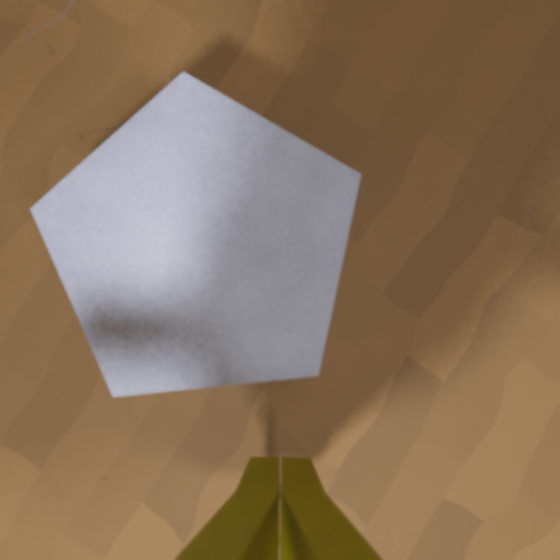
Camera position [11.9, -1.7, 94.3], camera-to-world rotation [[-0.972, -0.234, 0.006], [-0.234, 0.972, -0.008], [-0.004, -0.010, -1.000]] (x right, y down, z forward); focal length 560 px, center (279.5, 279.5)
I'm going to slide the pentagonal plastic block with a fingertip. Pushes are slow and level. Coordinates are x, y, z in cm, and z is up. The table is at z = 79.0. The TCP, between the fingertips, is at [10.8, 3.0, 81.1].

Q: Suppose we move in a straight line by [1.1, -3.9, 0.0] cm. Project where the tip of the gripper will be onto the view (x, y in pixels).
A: [274, 320]

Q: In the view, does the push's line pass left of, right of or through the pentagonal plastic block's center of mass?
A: Right of it

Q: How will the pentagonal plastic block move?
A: It slides, and turns counterclockwise by about 10° (seen from above).

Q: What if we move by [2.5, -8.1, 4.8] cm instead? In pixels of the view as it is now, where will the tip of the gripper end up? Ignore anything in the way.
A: [245, 45]

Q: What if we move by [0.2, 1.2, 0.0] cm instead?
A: [259, 538]
